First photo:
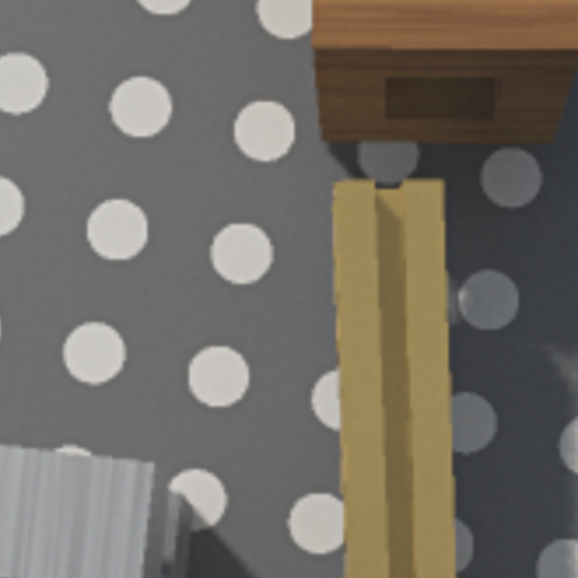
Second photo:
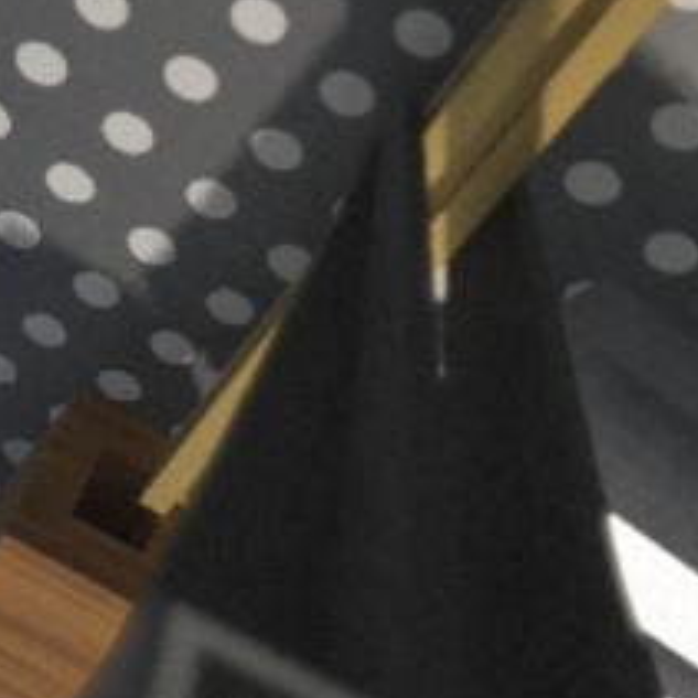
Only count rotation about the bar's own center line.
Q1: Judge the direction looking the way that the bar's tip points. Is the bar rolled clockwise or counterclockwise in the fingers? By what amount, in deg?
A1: 4° clockwise
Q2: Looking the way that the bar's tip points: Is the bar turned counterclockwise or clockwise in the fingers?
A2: Clockwise
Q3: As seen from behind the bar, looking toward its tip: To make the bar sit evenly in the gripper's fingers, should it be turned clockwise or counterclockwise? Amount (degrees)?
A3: 4° counterclockwise
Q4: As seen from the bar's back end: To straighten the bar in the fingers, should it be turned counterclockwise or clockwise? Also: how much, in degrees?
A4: 4° counterclockwise
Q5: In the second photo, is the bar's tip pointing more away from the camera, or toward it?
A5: Away
